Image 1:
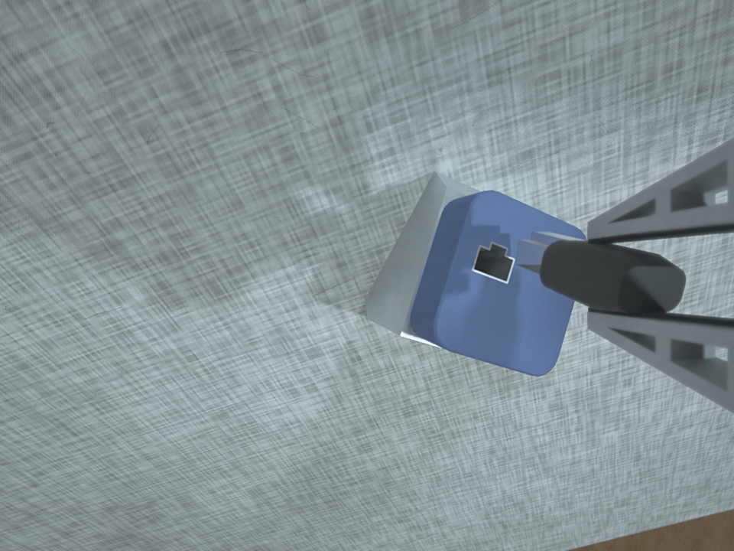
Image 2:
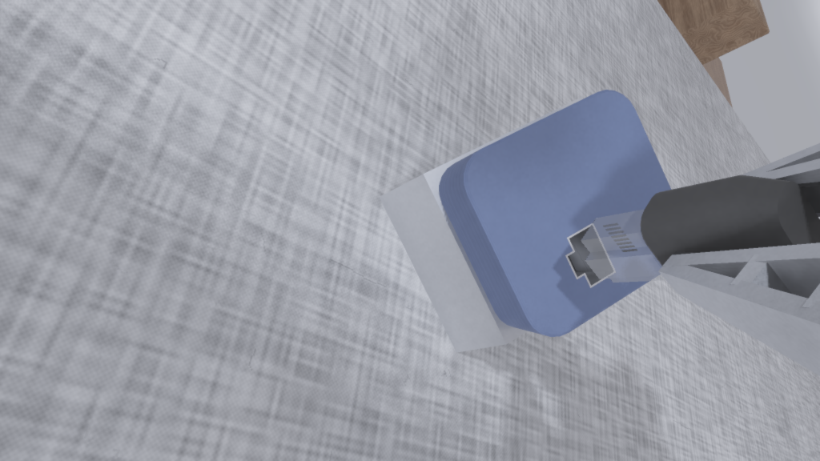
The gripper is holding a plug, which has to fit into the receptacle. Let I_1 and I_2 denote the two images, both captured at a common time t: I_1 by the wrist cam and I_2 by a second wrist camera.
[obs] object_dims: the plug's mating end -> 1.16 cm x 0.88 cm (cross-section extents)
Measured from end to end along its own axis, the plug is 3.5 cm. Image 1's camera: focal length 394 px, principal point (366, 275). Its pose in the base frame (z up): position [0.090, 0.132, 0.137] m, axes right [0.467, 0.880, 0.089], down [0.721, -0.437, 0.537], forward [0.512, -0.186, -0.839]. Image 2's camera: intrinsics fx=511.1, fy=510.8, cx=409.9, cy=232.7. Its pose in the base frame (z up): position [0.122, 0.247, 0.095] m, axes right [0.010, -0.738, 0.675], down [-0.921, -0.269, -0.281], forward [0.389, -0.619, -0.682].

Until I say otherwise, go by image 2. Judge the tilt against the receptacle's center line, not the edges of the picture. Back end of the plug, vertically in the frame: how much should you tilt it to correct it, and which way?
3°, down

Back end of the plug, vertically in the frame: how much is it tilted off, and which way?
3°, up

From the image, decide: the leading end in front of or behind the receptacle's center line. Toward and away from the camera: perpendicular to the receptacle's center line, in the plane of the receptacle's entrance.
In front

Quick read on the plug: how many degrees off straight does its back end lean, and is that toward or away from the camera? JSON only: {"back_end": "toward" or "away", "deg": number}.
{"back_end": "away", "deg": 13}

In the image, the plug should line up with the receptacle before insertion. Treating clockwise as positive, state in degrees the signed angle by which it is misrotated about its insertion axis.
-18°

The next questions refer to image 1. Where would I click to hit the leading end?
(536, 252)

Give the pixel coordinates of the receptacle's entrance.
(493, 264)

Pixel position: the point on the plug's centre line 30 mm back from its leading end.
(629, 282)

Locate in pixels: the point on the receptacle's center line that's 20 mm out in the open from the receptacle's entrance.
(543, 266)

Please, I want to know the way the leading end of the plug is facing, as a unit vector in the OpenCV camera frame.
[-0.18, -0.25, 0.95]

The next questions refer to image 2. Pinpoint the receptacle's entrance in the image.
(591, 255)

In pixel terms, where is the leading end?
(603, 250)

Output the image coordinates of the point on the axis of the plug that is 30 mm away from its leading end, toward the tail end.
(765, 232)

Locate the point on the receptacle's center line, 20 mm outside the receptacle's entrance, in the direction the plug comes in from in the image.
(656, 253)

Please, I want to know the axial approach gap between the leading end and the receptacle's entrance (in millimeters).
12.1 mm

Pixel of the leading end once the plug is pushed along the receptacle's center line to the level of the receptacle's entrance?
(569, 251)

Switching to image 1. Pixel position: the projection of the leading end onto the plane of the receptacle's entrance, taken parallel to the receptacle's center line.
(507, 252)
